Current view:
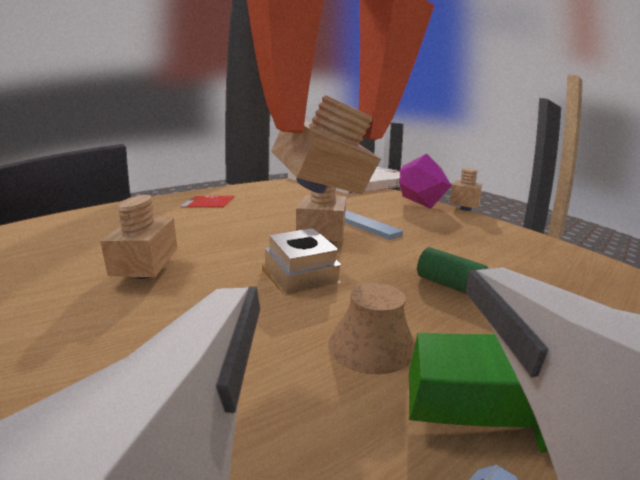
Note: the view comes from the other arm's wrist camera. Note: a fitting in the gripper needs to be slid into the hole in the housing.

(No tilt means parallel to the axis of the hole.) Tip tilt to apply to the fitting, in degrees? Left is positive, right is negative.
-20°
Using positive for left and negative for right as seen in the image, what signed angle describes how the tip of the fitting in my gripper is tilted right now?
20°
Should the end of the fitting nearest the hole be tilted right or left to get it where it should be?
right
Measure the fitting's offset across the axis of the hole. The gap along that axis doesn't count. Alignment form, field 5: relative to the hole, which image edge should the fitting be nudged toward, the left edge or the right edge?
Left edge
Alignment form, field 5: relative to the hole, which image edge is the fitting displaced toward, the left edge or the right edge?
Right edge
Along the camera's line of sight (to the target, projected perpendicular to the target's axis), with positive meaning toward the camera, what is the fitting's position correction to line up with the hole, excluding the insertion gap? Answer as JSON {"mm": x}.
{"mm": 4.9}
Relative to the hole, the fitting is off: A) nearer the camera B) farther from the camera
B
